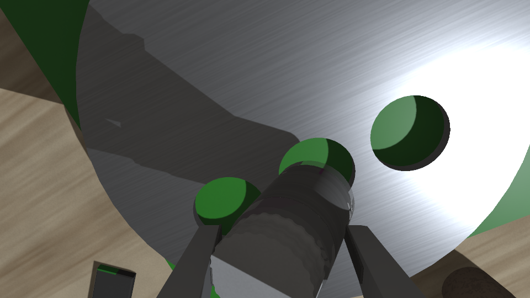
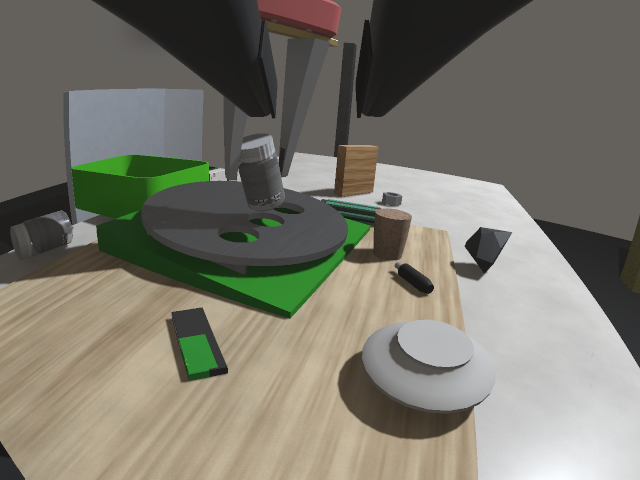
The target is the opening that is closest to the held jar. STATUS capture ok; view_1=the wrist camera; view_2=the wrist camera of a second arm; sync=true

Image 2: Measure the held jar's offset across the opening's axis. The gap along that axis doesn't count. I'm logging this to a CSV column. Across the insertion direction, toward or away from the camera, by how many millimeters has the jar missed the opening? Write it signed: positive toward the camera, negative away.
4.3
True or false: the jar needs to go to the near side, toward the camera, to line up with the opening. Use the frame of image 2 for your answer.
False
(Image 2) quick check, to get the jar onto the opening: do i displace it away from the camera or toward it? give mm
away from the camera, 4.3 mm
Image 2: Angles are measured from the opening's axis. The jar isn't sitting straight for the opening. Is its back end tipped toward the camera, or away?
Toward
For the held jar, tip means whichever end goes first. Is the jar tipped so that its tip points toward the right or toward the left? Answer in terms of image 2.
Its tip points toward the right.
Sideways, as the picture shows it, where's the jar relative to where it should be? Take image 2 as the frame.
Too far left
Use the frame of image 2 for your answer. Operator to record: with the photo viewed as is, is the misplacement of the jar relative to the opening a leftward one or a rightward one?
Leftward
